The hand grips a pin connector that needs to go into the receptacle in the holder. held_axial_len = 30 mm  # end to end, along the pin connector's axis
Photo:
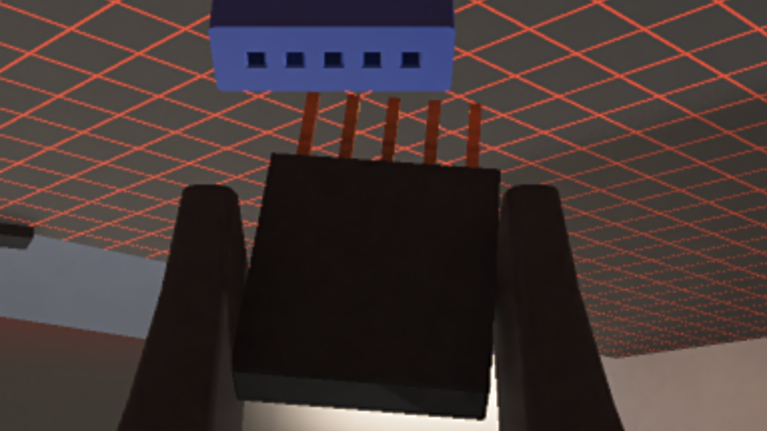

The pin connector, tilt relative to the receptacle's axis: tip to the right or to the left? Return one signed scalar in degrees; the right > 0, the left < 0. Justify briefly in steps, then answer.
Tip at (394, 101)
20 mm back along its center line: (372, 287)
If it were straight, that would be at (397, 292)
The difference has a component of 25.1 px to the left
At about 13.04 px/mm, that's 25.1 / 13.04 = 1.9 mm
Its rear end leans asin(1.9 / 20) = 5° that way, so its tip points to the right
Answer: +5
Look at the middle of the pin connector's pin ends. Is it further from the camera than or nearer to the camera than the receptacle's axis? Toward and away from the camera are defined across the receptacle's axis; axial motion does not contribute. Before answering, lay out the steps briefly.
Tip at (394, 101), receptacle at (333, 60)
Gap along the axis ≈ 6.7 mm
Pushed straight in, it lands at (393, 47)
Its miss has a component of 13.6 px nearer to the camera
Scale that way ≈ 8.28 px/mm
Offset = 13.6 / 8.28 = 1.6 mm
Answer: nearer
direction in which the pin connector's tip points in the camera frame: [0.10, -0.82, 0.56]
